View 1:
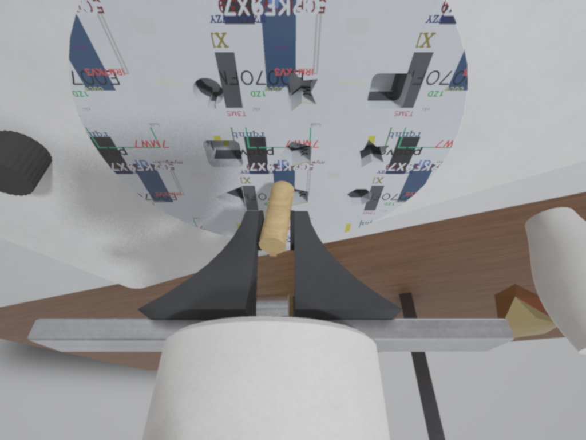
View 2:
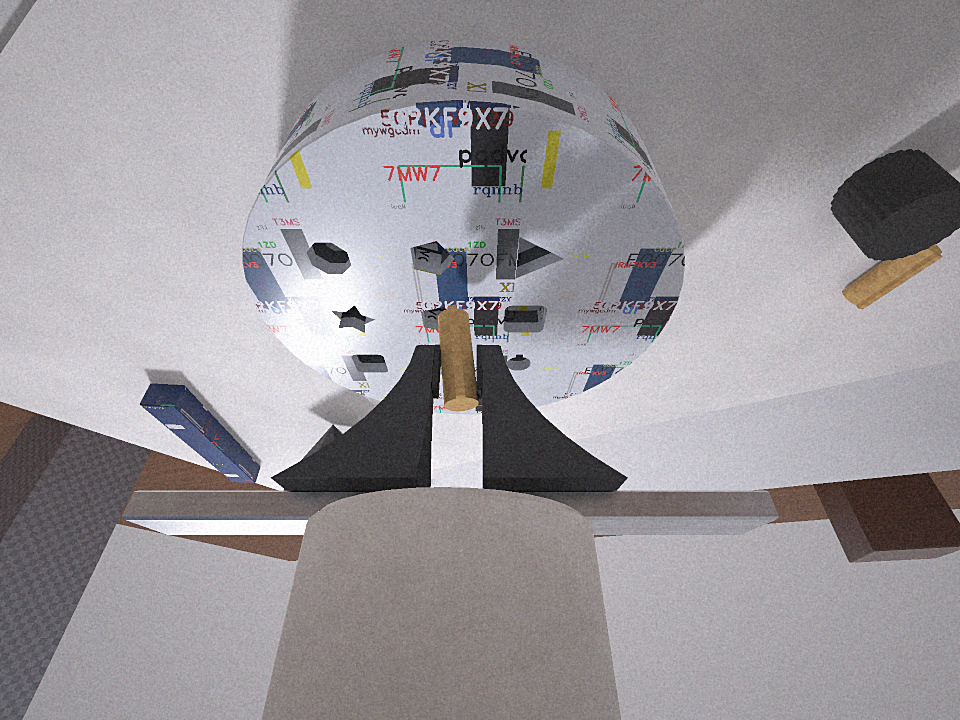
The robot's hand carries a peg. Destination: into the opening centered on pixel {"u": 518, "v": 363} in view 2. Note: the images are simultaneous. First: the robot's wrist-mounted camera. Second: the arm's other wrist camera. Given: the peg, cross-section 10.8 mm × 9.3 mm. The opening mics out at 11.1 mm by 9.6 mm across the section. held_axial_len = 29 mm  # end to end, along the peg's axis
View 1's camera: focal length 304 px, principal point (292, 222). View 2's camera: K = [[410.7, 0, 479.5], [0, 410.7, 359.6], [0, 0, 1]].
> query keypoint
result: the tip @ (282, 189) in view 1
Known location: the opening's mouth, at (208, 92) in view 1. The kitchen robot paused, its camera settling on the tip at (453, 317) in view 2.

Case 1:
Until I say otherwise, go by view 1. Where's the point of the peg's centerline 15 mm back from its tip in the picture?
(277, 217)
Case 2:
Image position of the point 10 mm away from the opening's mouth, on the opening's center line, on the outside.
(203, 111)
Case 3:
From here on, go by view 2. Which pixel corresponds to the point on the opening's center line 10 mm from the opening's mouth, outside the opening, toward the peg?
(519, 385)
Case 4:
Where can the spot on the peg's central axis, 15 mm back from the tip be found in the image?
(457, 360)
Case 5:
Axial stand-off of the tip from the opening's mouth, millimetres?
8.6 mm
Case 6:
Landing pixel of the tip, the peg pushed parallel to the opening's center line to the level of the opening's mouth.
(454, 296)
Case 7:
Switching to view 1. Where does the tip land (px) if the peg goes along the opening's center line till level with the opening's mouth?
(283, 174)
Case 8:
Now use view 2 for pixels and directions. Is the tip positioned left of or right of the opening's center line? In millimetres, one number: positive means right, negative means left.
-21.9
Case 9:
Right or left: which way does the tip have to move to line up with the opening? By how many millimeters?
21.9 mm right
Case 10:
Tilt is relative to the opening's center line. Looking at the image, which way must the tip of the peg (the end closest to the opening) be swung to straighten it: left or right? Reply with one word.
right
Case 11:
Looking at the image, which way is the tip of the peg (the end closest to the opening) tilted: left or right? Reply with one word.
left
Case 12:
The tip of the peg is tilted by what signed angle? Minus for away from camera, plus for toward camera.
+6°
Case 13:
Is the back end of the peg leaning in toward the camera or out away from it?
away
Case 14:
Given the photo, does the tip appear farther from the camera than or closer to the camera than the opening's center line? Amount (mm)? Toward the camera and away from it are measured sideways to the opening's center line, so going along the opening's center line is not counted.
38.4 mm closer
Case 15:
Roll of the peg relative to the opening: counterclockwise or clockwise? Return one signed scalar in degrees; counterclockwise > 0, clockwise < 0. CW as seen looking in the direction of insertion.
0
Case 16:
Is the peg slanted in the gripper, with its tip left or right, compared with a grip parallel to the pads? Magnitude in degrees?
6° left
